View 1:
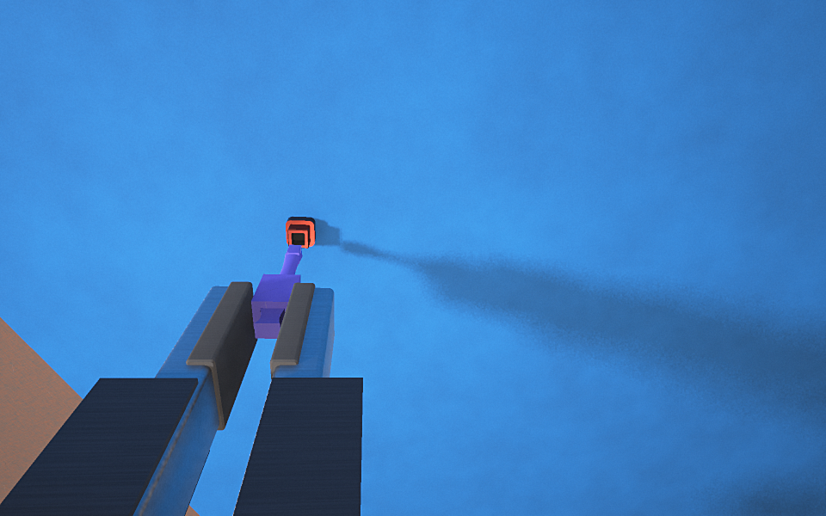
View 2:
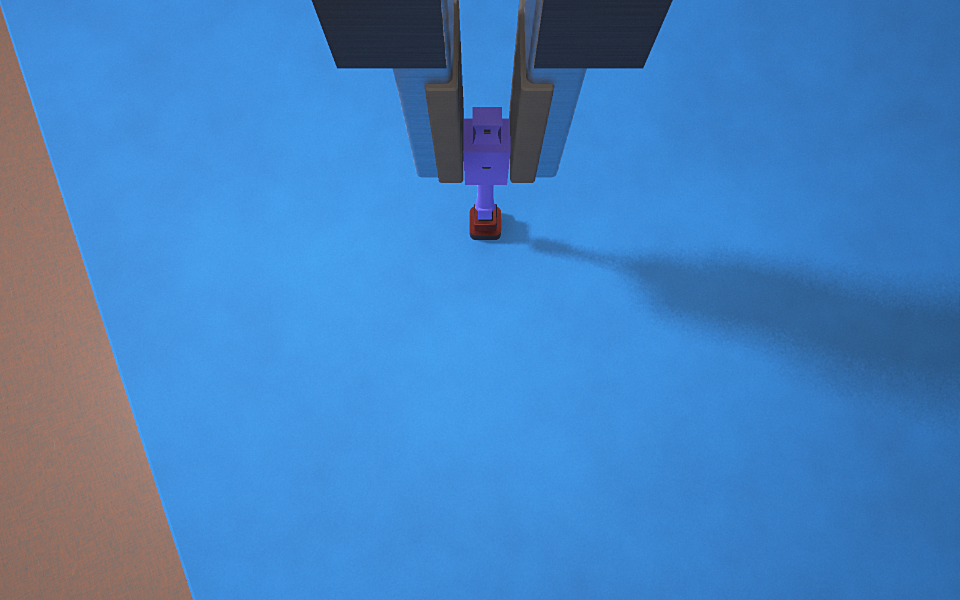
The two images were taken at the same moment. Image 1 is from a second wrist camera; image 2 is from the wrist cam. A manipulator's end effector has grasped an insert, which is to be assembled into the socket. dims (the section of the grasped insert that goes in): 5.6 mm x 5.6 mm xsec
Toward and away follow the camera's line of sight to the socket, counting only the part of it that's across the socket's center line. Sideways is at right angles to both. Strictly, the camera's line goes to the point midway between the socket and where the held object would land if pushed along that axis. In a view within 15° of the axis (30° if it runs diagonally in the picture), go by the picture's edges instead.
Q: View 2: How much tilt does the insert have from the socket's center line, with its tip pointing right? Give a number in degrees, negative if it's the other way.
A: 0
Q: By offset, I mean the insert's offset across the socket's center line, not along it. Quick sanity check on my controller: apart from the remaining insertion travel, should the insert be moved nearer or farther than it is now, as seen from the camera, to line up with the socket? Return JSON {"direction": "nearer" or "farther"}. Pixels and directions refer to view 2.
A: {"direction": "farther"}
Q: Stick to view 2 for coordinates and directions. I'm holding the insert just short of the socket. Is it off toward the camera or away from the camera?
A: It's off toward the camera.
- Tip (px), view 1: (295, 250)
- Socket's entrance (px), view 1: (298, 239)
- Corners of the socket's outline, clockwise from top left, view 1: (291, 232), (304, 233), (305, 245), (291, 245)
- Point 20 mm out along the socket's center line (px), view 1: (291, 256)
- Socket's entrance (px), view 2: (485, 213)
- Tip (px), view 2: (484, 213)
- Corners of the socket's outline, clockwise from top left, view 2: (478, 206), (493, 206), (493, 220), (478, 220)
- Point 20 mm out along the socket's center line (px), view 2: (486, 191)
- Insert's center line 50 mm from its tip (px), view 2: (486, 147)
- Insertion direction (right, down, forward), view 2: [0.00, 0.26, 0.97]
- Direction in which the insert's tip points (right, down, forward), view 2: [0.00, 0.26, 0.97]
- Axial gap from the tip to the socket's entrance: 7 mm
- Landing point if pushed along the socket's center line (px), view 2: (484, 220)
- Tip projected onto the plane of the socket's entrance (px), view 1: (297, 244)
